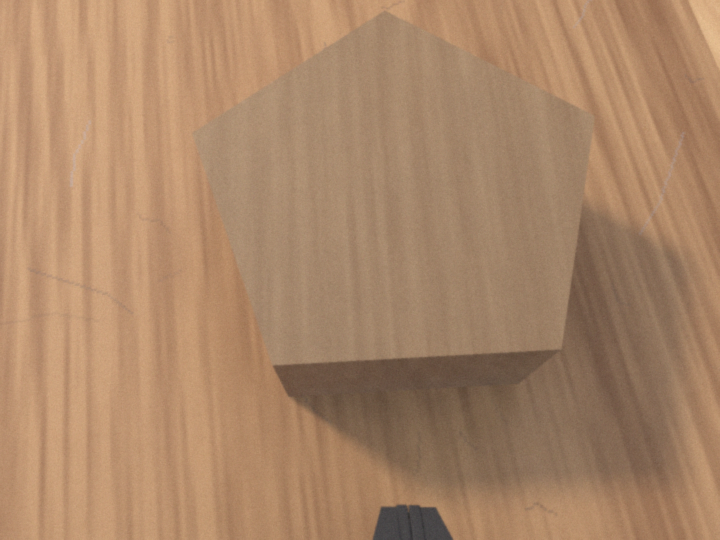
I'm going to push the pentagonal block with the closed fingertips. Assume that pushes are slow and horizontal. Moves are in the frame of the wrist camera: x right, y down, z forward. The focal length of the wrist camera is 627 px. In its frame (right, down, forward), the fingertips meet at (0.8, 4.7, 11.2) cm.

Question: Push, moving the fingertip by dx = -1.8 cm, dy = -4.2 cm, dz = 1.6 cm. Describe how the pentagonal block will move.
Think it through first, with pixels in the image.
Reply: The push goes from (406, 531) to (315, 293).
In the image, it goes mostly up.
The center of mass is at (396, 216). Projected to the push's height, it's at (394, 226).
The push's line passes left of the center of mass.
Pushing up, left of the center of mass, turns it clockwise.
Answer: It slides, and turns clockwise by about 20° (seen from above).
